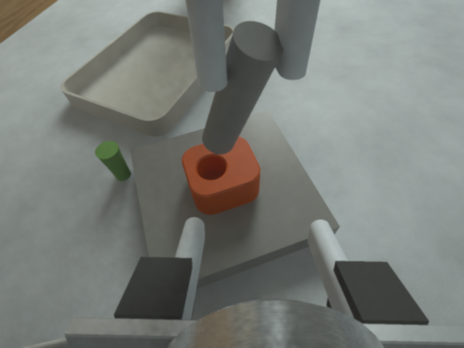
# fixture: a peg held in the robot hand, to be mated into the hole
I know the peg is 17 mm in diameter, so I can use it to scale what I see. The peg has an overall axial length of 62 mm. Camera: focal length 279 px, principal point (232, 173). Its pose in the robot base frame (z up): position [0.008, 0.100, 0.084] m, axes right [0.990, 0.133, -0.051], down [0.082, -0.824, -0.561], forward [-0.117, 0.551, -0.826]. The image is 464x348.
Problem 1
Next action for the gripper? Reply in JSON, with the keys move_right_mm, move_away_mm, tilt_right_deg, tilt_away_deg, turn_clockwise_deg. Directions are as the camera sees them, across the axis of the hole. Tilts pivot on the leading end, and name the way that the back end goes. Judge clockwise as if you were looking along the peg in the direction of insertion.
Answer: {"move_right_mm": -6.4, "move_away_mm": 3.8, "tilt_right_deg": -16, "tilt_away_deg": 13, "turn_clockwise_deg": 0}

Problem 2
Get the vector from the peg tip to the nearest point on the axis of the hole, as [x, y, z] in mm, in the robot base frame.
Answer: [-7.3, 1.7, 0.0]

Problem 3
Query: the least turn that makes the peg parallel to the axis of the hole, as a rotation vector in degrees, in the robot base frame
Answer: [-7, -19, 0]

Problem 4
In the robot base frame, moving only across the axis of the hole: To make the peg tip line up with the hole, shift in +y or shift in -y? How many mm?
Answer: +y, 2 mm

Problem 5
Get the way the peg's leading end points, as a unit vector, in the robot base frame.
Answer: [-0.32, 0.12, -0.94]

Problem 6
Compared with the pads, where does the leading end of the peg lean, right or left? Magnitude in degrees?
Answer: Left, 13°
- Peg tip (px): (218, 139)
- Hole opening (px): (211, 166)
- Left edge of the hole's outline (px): (196, 169)
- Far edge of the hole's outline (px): (209, 155)
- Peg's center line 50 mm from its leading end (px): (247, 67)
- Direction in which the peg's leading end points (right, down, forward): [-0.25, 0.40, 0.88]
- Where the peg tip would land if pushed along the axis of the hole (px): (222, 170)
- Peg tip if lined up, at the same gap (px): (205, 136)
